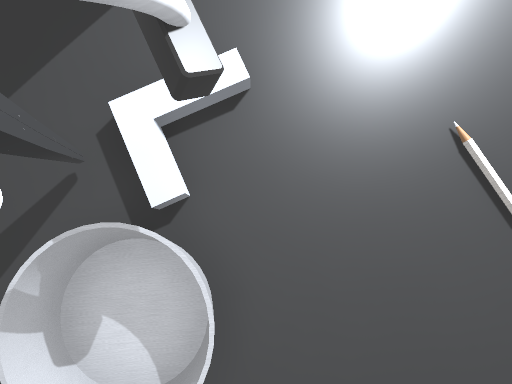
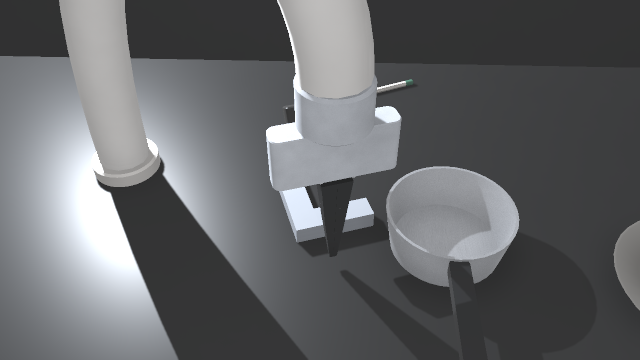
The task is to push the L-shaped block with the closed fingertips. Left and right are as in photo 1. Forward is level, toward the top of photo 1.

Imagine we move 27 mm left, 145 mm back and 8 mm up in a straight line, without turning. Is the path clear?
No.
